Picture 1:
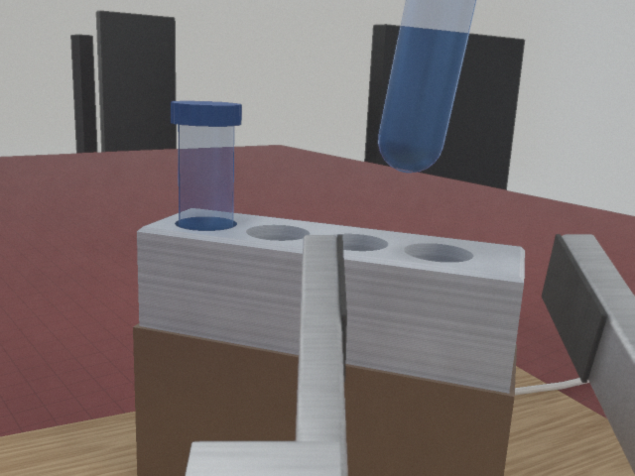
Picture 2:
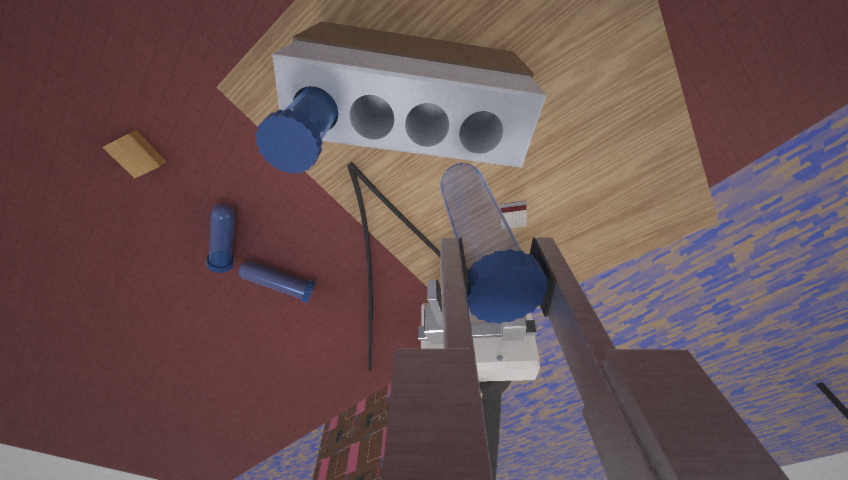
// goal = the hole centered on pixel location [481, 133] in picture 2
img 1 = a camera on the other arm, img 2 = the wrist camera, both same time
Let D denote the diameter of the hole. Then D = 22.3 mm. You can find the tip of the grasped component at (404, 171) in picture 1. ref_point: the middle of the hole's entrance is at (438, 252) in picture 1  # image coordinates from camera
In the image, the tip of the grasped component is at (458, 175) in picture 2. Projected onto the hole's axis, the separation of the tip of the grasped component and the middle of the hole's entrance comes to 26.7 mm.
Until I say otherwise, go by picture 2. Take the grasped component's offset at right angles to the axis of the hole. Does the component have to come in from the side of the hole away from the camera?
Yes
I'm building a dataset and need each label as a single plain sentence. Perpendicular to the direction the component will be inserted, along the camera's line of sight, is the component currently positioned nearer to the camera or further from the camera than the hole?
It is positioned further from the camera.
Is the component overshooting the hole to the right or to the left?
left
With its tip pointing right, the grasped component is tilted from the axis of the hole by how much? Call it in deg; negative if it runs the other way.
-7.4
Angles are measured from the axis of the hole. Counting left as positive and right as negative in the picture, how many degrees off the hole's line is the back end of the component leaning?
-7.4°
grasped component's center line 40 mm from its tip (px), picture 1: (433, 34)
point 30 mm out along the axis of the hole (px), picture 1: (447, 159)
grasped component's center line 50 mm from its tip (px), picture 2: (485, 241)
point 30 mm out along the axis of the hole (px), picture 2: (488, 159)
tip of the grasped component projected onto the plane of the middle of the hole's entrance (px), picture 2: (455, 150)
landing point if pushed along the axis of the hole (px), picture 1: (397, 256)
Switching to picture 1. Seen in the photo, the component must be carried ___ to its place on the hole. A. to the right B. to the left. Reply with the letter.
A
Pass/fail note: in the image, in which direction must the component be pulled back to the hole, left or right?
Right
